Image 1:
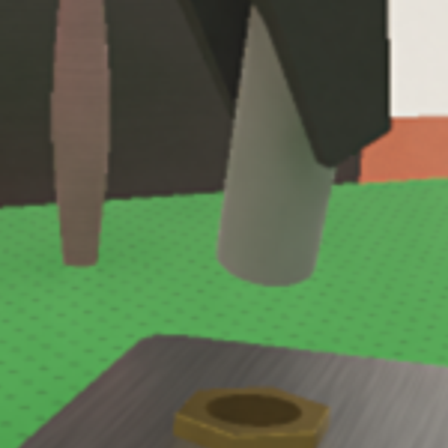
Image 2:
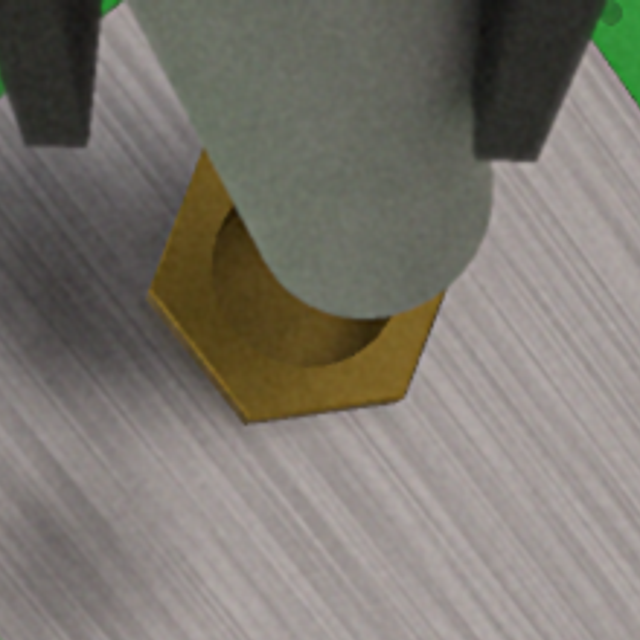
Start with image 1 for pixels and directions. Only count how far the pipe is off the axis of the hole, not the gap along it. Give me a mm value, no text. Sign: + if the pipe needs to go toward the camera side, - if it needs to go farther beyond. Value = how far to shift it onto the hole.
1

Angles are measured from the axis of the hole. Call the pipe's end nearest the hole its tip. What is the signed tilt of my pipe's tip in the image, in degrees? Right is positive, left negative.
-6°

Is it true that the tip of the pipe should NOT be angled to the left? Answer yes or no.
yes

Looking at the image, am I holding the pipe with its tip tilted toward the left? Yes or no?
Yes

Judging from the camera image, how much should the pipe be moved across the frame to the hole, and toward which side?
1 mm toward the left

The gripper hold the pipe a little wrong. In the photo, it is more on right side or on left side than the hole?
Right side

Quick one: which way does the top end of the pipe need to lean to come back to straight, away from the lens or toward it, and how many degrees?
Away from the lens, 19°
